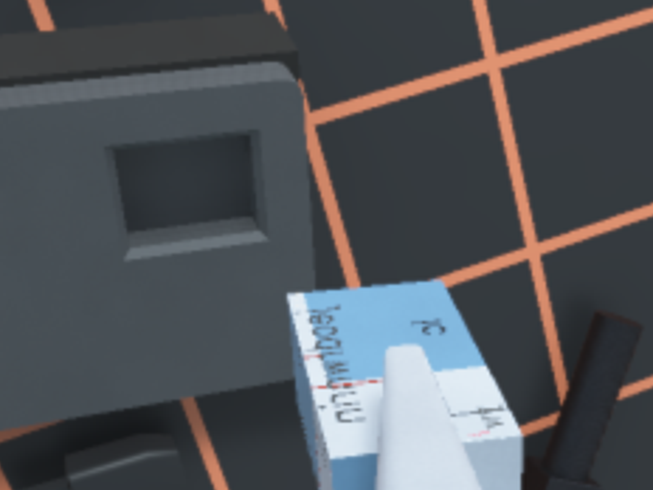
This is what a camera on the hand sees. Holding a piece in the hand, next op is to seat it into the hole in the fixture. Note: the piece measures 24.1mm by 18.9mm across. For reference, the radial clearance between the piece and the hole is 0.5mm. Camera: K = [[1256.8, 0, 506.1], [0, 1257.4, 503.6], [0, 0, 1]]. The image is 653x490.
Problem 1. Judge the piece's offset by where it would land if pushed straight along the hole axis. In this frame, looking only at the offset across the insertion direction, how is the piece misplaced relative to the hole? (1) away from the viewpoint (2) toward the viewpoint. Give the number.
1

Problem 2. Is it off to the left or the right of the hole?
right

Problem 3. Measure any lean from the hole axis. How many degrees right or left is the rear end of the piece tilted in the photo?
5° left.

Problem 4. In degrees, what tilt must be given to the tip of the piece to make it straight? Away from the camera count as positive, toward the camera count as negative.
-9°
